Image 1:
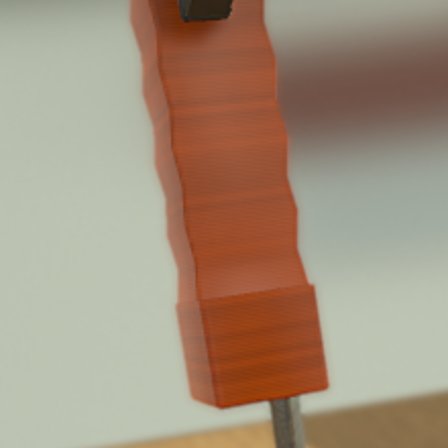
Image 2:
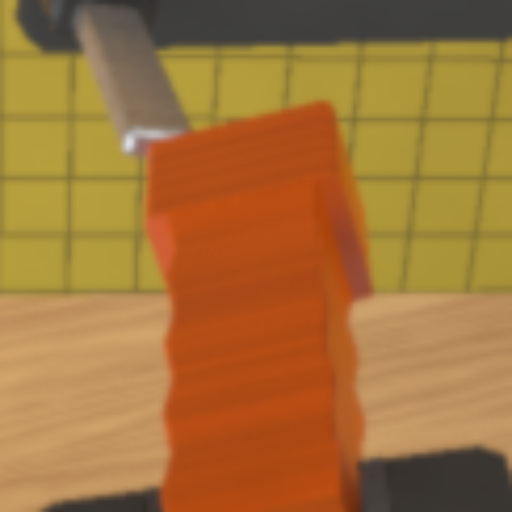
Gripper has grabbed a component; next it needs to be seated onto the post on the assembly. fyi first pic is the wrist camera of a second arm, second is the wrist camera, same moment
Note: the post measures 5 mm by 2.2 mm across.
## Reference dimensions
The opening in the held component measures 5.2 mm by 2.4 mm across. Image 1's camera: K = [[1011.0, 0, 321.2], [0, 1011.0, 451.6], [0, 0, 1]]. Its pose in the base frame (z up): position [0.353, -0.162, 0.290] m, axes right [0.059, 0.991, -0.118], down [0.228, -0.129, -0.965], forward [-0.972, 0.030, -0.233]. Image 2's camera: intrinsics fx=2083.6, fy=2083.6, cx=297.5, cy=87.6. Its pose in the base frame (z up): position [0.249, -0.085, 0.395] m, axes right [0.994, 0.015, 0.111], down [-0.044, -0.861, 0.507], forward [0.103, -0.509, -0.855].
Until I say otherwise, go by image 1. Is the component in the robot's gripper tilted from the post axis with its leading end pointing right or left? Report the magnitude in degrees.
right, 1°

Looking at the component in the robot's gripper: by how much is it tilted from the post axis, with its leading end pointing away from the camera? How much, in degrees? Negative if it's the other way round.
-13

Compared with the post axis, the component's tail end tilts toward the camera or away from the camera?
away

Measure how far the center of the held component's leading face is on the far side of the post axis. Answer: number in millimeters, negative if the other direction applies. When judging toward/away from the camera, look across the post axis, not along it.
-6.3

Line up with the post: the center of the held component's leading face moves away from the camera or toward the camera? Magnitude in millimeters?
away, 6.3 mm

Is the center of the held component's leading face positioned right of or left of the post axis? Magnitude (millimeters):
left, 2.5 mm

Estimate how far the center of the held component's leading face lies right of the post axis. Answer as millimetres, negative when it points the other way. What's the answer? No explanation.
-2.5

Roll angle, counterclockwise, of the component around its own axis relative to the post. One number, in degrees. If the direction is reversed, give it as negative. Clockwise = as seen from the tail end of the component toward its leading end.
30

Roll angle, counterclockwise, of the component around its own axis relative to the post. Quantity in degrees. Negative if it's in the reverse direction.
30
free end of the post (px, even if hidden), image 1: (283, 387)
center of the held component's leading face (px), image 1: (257, 395)
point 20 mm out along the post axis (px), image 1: (256, 181)
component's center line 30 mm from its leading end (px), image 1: (203, 58)
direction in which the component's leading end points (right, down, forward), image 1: [0.15, 0.98, 0.17]
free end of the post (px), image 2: (161, 147)
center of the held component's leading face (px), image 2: (257, 178)
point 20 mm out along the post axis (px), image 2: (233, 317)
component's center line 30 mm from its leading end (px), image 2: (270, 474)
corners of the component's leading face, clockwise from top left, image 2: (144, 140), (331, 95), (366, 215), (186, 257)
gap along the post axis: 1.7 mm
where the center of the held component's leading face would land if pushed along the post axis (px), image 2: (250, 165)
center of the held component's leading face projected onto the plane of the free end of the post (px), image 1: (259, 413)
